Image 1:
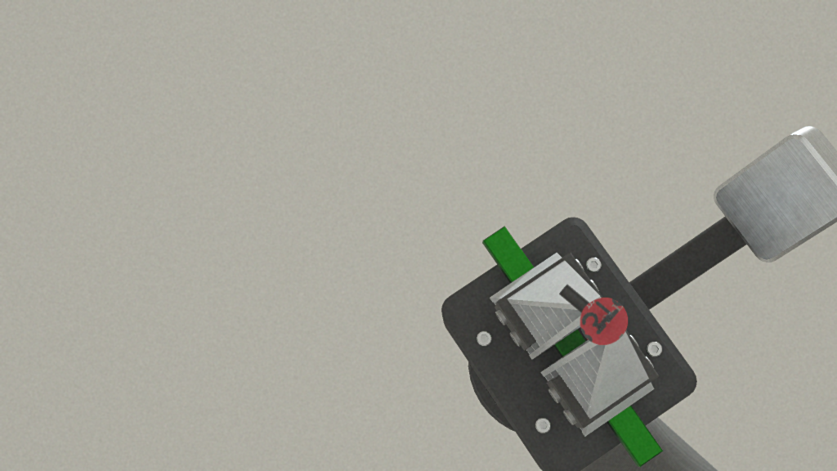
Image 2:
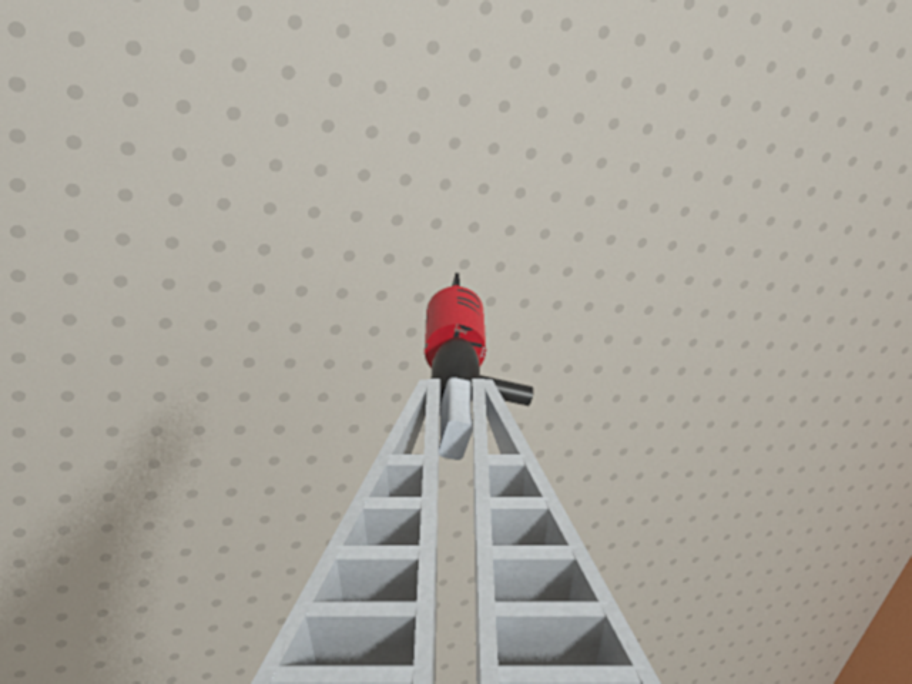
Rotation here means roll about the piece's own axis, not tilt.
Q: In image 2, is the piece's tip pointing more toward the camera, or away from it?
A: Away
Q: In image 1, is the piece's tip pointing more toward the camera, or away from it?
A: Toward
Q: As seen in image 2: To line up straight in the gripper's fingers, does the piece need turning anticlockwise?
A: Yes
